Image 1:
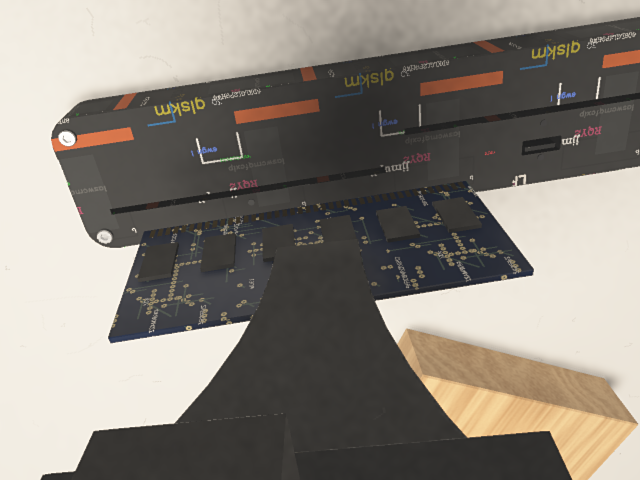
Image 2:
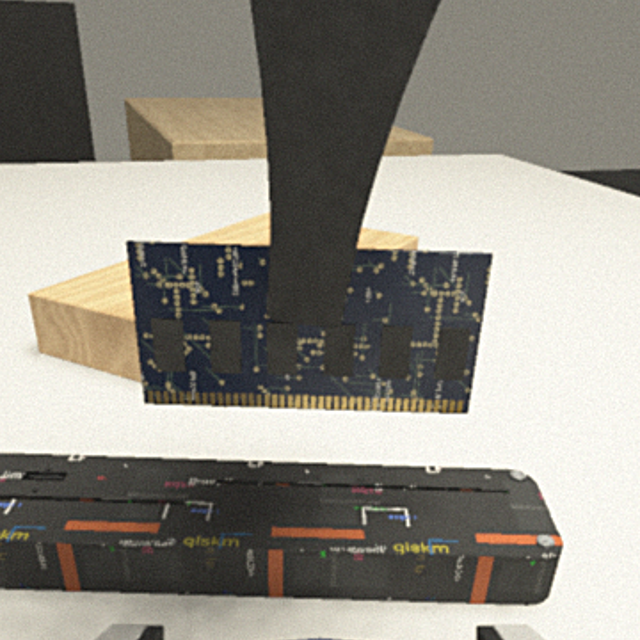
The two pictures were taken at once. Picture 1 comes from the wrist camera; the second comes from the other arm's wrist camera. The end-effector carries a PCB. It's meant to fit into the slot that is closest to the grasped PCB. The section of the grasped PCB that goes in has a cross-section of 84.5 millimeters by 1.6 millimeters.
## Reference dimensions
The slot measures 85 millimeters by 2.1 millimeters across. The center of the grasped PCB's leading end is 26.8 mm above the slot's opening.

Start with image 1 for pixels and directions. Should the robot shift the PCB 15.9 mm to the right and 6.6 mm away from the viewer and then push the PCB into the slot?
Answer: Not yet. That move goes the wrong way. Move the PCB 15.9 mm to the left and 6.6 mm away from the viewer. Then push it straight in.

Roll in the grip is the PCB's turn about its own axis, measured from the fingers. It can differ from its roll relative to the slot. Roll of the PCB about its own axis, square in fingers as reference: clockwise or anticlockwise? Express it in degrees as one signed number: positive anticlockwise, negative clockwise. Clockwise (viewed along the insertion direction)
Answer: 0

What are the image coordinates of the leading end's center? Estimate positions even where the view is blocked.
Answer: (306, 208)

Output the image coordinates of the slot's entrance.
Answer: (248, 190)

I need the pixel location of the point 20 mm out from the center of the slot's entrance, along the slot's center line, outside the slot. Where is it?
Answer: (247, 221)

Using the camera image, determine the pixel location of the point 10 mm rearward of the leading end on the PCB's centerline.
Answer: (309, 227)

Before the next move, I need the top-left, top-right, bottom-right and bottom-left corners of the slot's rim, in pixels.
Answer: (114, 208), (380, 167), (381, 173), (116, 214)

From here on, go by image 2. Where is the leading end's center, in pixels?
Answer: (306, 408)

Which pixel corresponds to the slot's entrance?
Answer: (362, 486)

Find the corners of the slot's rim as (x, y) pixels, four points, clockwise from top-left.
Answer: (220, 479), (503, 488), (504, 492), (219, 483)

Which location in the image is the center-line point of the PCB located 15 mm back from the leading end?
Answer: (307, 354)

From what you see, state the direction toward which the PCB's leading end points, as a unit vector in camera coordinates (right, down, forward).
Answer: [-0.03, 0.84, 0.54]

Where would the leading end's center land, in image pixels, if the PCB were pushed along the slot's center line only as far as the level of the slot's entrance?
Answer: (304, 493)

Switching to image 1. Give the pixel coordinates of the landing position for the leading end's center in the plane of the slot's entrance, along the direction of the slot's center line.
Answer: (300, 168)

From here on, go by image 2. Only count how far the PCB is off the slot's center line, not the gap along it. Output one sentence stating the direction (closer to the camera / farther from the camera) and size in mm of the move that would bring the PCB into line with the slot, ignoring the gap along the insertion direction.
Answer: Move it 5.3 mm farther from the camera.

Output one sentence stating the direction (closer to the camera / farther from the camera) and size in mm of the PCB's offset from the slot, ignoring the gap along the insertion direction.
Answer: The PCB is 5.3 mm closer to the camera.

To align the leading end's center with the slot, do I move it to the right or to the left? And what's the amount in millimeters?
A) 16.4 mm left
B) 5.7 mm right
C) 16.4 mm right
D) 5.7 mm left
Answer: C

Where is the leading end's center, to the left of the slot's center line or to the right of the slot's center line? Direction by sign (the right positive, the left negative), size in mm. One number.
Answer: -16.4
